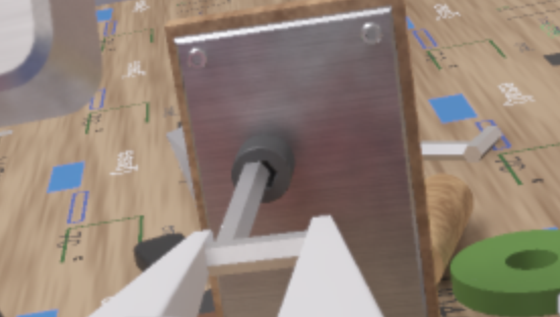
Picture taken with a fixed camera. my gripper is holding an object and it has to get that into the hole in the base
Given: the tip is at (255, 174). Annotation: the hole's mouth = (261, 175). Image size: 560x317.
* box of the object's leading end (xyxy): [243, 163, 267, 185]
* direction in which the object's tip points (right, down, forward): [0.23, -0.43, 0.87]
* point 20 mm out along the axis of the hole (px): (251, 202)
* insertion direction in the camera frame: [0.23, -0.43, 0.87]
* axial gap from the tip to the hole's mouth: 1.2 mm
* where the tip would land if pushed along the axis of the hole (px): (255, 172)
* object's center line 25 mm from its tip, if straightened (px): (242, 208)
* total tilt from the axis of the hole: 0 deg
